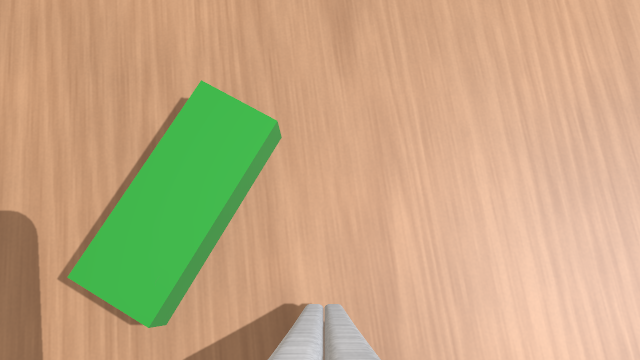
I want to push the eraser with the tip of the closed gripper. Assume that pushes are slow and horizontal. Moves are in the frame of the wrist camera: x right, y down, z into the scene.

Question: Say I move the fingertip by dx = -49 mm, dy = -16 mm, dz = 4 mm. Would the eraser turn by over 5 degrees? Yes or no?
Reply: Yes
